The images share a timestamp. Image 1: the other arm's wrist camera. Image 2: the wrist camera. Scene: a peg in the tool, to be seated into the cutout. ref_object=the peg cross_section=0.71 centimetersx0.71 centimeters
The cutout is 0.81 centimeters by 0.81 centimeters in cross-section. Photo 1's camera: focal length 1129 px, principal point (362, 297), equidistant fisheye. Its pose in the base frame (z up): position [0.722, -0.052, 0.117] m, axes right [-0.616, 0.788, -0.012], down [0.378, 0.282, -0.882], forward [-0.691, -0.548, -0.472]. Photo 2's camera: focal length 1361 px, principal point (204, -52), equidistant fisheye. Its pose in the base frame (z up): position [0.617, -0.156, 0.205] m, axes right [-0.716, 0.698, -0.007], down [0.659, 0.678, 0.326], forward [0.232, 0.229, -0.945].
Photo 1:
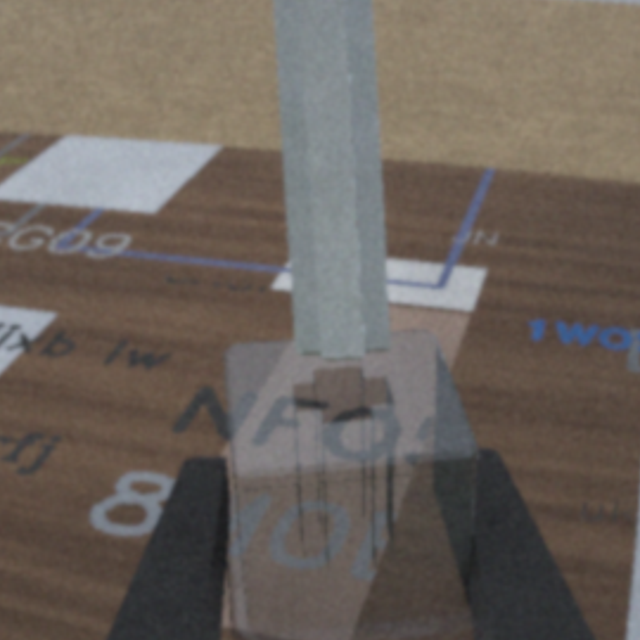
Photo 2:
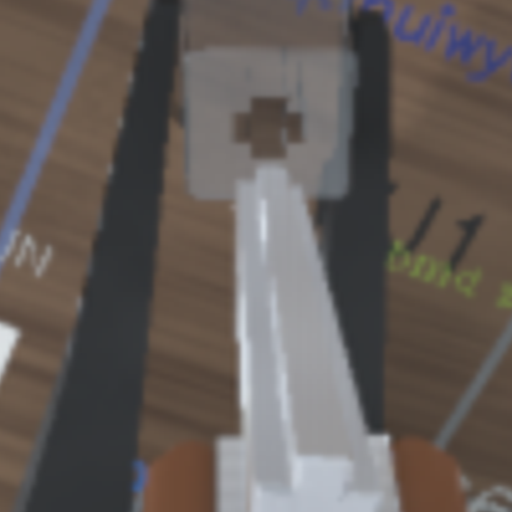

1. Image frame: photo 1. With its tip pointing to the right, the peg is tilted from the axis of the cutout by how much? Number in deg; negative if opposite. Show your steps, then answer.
Tip at (344, 349)
20 mm back along its center line: (328, 85)
If it were straight, that would be at (339, 99)
The difference has a component of 10.7 px to the left
At about 14.15 px/mm, that's 10.7 / 14.15 = 0.8 mm
Its back end leans asin(0.8 / 20) = 2° that way, so its tip points to the right
Answer: 2
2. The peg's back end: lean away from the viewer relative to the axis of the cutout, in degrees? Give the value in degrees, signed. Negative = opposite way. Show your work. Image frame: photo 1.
If it were straight, the peg would be seen about 58° from end-on
It's seen about 76° from end-on
Its back end leans 76 - 58 = 18° away from the viewer, so its tip points toward the viewer
Answer: 18
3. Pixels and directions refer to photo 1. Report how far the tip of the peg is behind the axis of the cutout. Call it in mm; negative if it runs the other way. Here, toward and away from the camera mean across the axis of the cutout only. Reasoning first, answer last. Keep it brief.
Photo 1: tip at (344, 349), cutout at (342, 393)
Photo 2: tip at (267, 197), cutout at (269, 127)
Let g be the gap along the axis, d the offset away from photo 1's camera, and s the offset to the right in photo 1
s ≈ 0.2 mm
In photo 1 it looks 3.3 mm out along the axis: 0.83 g + 0.56 d = 3.3
In photo 2 it looks 7.7 mm out along the axis: 0.47 g - 0.87 d + 0.17 s = 7.7
Solving: g = 7.3 mm, d = -4.9 mm
Answer: -4.9
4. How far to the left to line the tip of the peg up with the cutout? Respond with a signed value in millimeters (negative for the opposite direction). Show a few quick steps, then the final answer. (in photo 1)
Tip at (344, 349), cutout at (342, 393)
Gap along the axis ≈ 7.3 mm
Pushed straight in, it lands at (345, 428)
Its miss has a component of 2.4 px to the right
Scale that way ≈ 12.29 px/mm
Offset = 2.4 / 12.29 = 0.2 mm
Answer: 0.2
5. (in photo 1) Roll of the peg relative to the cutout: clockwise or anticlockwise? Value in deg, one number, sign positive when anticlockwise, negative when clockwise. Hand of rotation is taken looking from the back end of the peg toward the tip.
-8
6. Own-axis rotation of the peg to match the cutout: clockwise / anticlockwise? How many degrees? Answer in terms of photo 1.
anticlockwise, 8 degrees
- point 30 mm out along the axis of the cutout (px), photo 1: (335, 42)
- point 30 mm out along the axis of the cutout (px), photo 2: (280, 274)
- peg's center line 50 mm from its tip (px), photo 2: (289, 343)
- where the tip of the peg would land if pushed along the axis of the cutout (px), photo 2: (265, 164)
